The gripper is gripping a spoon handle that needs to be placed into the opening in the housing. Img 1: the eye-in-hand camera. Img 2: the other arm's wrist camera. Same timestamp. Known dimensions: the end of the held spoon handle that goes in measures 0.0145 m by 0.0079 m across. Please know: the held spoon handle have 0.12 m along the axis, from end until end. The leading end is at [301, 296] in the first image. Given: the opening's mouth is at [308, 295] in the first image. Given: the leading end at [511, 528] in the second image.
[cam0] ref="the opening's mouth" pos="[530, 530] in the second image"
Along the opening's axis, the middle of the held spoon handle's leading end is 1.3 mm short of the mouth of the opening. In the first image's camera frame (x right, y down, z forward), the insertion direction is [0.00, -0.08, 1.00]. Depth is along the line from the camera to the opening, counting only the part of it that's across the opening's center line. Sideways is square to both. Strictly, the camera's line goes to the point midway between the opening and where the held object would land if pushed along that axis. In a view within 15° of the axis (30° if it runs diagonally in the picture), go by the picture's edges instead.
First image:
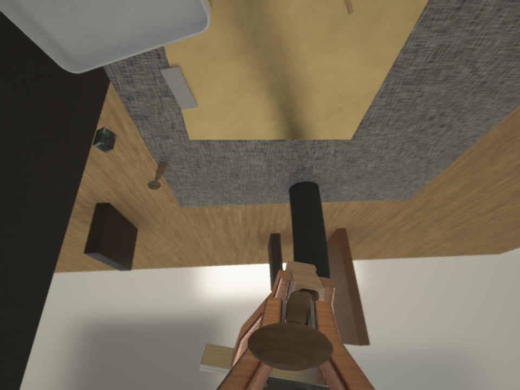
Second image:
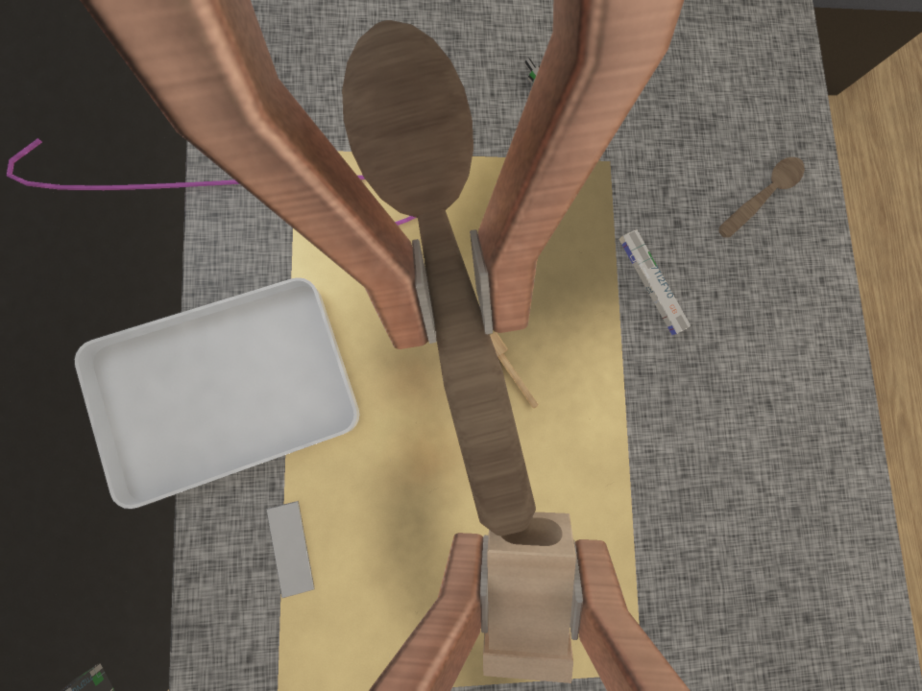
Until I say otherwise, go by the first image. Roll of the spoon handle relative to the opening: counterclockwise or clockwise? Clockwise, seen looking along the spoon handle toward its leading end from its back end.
counterclockwise

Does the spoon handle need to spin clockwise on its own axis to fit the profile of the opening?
yes

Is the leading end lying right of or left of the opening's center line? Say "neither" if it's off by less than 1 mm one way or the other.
left

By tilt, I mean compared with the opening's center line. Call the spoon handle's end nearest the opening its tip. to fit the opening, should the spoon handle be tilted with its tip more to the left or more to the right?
left

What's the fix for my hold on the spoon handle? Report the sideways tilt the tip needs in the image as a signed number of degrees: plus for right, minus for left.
-4.5°

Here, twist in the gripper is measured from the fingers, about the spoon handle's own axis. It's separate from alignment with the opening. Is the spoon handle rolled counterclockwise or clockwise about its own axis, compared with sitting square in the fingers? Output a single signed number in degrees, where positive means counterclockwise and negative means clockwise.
-0.5

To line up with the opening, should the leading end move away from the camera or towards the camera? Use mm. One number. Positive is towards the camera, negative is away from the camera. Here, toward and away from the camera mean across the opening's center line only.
-1.7

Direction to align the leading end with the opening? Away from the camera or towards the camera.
away

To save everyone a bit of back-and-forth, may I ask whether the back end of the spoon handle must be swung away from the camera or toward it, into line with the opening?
Away
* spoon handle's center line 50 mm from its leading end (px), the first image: [297, 311]
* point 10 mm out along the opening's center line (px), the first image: [311, 302]
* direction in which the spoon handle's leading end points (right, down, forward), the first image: [0.19, 0.21, 0.96]
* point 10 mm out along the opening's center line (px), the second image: [531, 499]
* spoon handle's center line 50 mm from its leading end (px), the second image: [462, 335]
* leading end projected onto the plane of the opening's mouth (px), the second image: [511, 532]
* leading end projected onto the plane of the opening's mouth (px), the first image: [301, 295]
